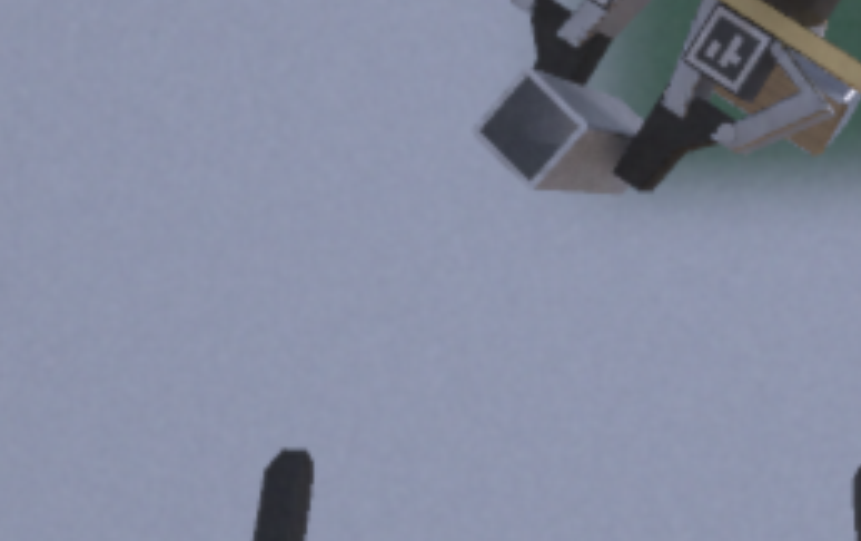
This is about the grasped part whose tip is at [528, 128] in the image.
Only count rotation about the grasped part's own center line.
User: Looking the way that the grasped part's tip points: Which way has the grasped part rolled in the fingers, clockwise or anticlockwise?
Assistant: Anticlockwise
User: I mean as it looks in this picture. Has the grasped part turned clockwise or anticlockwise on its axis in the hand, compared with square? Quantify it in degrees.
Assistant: Clockwise, 10°
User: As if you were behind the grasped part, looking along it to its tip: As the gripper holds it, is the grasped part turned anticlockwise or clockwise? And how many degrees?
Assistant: Anticlockwise, 10°
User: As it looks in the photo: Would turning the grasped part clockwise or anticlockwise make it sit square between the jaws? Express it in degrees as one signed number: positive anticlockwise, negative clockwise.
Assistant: 10
